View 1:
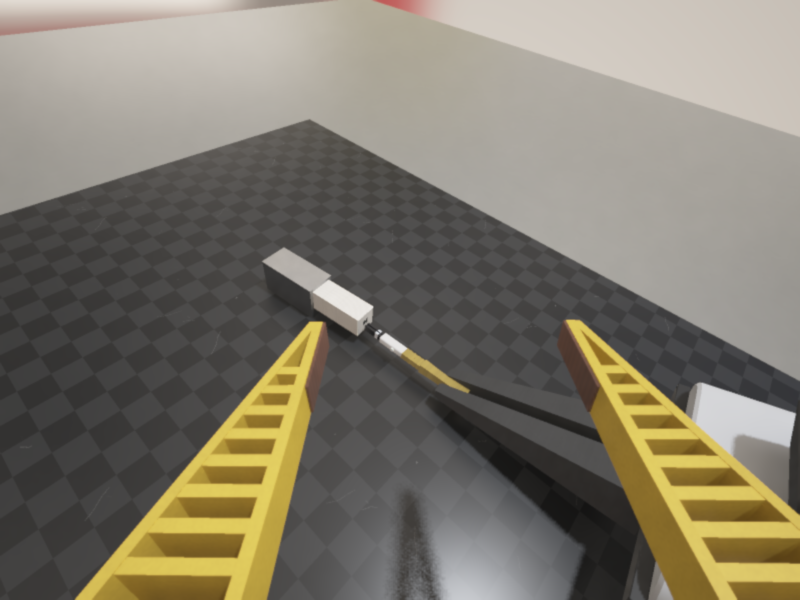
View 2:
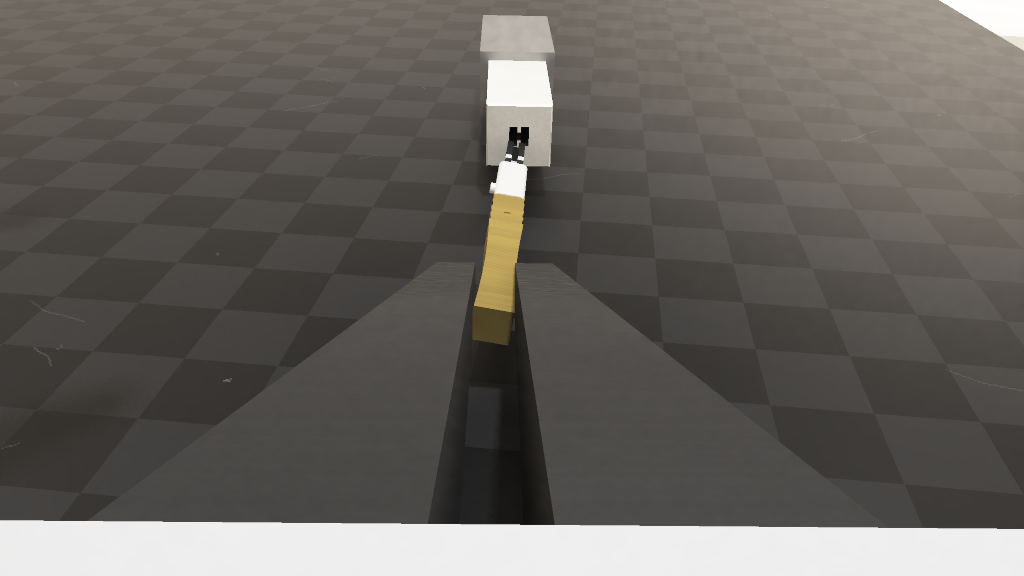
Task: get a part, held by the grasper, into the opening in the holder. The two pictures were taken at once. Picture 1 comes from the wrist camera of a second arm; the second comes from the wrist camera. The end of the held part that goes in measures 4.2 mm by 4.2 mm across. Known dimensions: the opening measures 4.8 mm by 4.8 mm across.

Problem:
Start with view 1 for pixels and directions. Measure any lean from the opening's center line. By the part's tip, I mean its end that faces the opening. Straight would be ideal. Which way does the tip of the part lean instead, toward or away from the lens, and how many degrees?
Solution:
Away from the lens, 1.9°
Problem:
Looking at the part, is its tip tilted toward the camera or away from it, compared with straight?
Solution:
away
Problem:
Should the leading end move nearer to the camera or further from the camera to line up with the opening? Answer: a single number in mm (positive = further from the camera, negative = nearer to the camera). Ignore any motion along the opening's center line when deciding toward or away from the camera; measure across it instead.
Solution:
-1.8
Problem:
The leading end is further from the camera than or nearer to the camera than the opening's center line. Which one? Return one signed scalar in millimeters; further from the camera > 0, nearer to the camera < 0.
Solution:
1.8
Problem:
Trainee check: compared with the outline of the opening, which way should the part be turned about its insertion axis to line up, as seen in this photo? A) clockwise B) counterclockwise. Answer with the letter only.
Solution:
B
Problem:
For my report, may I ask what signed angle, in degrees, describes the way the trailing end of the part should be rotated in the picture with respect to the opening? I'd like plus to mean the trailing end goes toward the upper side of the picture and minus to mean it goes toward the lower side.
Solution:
+3.1°
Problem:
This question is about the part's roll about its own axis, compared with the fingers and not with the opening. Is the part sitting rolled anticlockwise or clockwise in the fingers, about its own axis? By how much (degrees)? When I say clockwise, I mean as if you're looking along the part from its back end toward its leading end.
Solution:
clockwise, 8.6°
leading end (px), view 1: (366, 325)
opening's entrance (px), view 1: (365, 321)
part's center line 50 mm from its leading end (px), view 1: (425, 368)
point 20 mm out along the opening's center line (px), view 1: (389, 336)
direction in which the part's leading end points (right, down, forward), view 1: [-0.77, -0.51, 0.37]
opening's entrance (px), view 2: (518, 136)
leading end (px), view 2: (515, 149)
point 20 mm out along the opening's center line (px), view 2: (520, 167)
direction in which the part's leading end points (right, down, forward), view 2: [0.05, -0.50, 0.87]
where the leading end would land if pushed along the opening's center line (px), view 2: (515, 147)
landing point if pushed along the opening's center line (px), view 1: (364, 324)
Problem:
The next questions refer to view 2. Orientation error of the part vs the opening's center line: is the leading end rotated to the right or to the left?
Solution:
right
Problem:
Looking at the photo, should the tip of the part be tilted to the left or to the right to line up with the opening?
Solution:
To the left.
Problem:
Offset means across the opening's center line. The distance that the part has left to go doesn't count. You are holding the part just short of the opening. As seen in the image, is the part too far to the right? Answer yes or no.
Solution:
No
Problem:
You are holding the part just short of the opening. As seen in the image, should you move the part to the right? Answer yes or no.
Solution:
Yes
